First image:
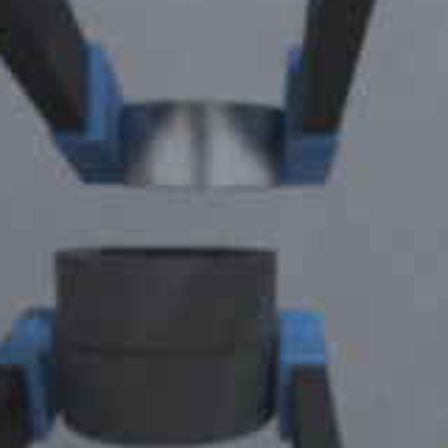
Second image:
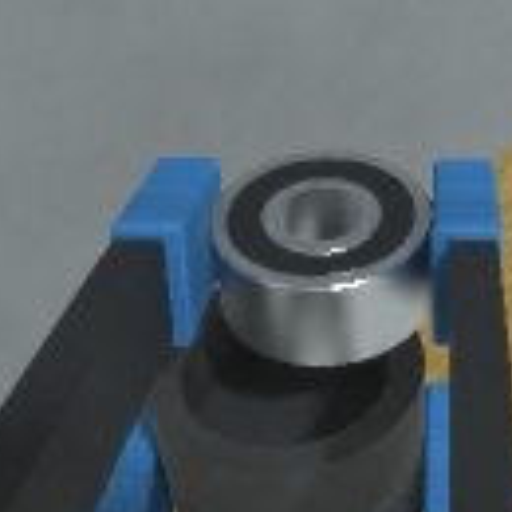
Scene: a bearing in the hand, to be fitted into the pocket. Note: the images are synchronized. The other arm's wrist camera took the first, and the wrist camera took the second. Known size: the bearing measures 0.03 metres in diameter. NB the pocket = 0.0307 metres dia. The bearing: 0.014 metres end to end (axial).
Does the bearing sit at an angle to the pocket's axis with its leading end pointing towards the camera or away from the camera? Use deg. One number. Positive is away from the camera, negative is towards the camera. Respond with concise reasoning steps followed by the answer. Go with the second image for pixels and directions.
If it were straight, the bearing would be seen about 48° from end-on
It's seen about 48° from end-on
Its rear end leans 48 - 48 = 0°
So: 0
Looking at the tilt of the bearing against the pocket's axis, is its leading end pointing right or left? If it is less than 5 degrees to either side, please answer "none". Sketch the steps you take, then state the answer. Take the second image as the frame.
Leading end at (328, 289)
10 mm back along its center line: (323, 235)
If it were straight, that would be at (323, 235)
The difference has a component of 0.0 px left
At about 7.36 px/mm, that's 0.0 / 7.36 = 0.0 mm
Its rear end leans asin(0.0 / 10) = 0° that way
So: none
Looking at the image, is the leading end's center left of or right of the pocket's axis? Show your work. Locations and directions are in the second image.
Leading end at (328, 289), pocket at (286, 361)
Gap along the axis ≈ 11.7 mm
Pushed straight in, it lands at (333, 346)
Its miss has a component of 47.5 px right
Scale that way ≈ 6.82 px/mm
Offset = 47.5 / 6.82 = 7.0 mm
So: Right
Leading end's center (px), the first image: (203, 187)
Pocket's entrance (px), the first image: (167, 251)
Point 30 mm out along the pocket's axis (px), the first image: (164, 80)
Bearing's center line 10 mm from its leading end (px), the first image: (202, 131)
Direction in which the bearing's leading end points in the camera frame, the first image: [-0.01, 0.98, 0.20]
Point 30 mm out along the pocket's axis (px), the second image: (266, 201)
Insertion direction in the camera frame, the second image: [-0.02, 0.77, 0.64]
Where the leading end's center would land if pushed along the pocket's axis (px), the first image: (204, 250)
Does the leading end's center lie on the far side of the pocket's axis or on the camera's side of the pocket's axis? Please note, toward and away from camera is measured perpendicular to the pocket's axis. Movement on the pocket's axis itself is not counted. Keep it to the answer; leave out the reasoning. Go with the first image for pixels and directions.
Far side
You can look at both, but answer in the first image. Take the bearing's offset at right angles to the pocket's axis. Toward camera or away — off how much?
2.5 mm away from the camera.
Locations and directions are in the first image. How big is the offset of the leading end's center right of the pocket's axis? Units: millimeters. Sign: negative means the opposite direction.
6.8
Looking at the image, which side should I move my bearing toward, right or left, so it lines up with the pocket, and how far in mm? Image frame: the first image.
Left, 6.8 mm
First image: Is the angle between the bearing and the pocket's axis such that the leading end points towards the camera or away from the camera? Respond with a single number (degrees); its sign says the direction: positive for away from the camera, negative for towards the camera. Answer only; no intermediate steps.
0
